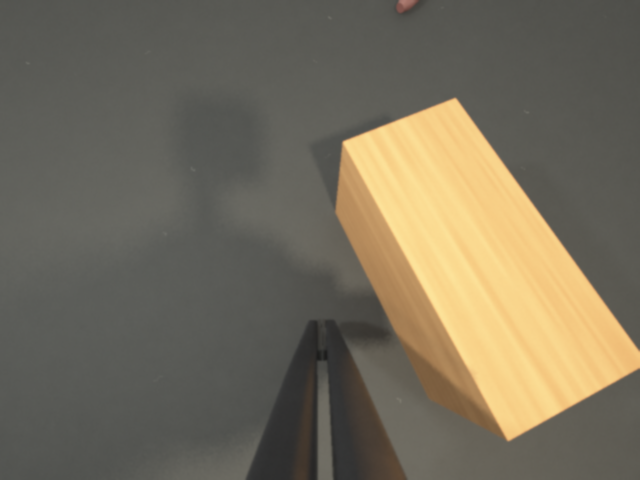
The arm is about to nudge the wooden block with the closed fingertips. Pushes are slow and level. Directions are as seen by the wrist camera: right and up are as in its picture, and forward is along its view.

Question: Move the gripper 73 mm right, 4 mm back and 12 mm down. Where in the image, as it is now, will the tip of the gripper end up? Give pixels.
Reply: [468, 350]

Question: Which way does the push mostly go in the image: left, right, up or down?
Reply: right

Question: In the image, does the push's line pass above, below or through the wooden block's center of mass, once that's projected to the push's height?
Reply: Below it

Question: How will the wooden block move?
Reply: It slides, and turns counterclockwise by about 25° (seen from above).

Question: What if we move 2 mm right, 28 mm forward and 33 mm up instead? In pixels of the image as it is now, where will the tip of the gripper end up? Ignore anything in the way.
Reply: [324, 256]

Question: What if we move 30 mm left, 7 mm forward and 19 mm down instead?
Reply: [265, 355]

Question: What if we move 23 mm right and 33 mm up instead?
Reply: [367, 258]

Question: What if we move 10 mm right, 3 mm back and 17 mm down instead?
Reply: [342, 358]
